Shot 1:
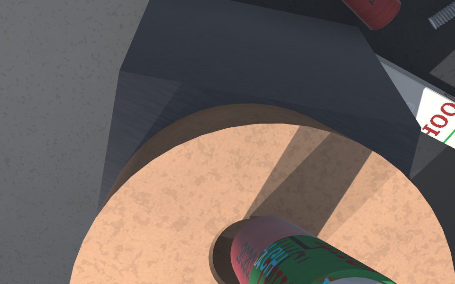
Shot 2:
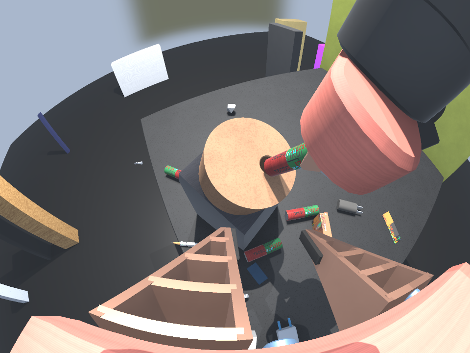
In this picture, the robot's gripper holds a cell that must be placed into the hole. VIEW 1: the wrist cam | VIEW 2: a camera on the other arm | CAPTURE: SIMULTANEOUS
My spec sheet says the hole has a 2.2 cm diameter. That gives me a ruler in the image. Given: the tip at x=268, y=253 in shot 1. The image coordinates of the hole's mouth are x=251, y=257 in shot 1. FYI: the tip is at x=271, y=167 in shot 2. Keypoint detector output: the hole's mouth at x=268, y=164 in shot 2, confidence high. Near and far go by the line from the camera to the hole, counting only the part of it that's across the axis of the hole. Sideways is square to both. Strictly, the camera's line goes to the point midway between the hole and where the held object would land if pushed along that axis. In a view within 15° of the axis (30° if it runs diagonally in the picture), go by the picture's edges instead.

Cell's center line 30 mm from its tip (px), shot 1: x=292, y=279
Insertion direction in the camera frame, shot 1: [-0.08, -0.17, 0.98]
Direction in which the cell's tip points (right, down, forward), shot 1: [-0.09, 0.04, 1.00]
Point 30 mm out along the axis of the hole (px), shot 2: x=281, y=154
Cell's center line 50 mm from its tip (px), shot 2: x=303, y=155
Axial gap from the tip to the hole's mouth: 5 mm
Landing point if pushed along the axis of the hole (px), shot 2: x=269, y=168
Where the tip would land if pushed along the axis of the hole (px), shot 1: x=265, y=247

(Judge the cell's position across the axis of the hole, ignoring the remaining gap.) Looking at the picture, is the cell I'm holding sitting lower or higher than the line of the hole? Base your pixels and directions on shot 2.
lower

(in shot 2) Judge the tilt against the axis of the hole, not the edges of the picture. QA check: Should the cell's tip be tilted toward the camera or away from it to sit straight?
The tip should be tilted 4° away from the camera.

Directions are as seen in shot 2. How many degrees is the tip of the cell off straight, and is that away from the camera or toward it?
4°, toward the camera

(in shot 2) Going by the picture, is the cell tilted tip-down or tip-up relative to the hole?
tip-up

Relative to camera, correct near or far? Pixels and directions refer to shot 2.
Far

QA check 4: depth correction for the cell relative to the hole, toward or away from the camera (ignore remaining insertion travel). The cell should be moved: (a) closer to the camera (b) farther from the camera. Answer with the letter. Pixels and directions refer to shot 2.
b
